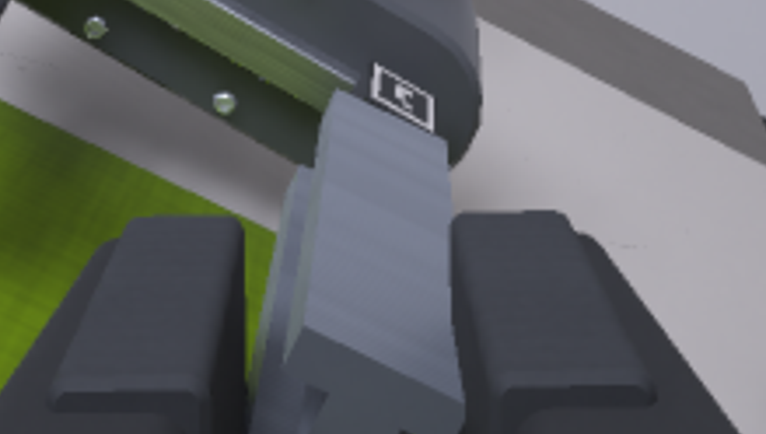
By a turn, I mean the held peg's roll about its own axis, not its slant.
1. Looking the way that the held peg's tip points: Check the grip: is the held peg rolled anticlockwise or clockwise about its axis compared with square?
clockwise
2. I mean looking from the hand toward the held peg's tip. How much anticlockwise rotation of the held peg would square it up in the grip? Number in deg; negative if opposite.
26.4
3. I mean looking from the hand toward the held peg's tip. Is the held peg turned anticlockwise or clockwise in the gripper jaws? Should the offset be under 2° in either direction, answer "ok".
clockwise
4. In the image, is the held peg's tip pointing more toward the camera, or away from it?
away
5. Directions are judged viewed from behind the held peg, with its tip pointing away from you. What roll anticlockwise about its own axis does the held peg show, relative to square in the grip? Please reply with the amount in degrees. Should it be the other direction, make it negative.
-26.4
